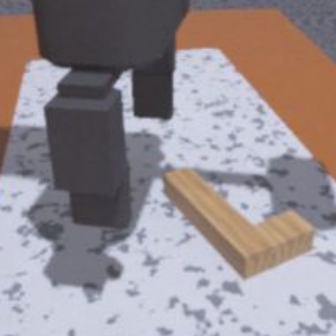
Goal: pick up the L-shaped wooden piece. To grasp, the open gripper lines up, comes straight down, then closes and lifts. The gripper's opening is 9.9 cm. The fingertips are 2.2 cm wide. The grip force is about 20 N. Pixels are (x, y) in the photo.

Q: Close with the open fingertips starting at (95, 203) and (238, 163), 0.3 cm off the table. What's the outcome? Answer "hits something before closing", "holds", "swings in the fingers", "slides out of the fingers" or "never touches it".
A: holds
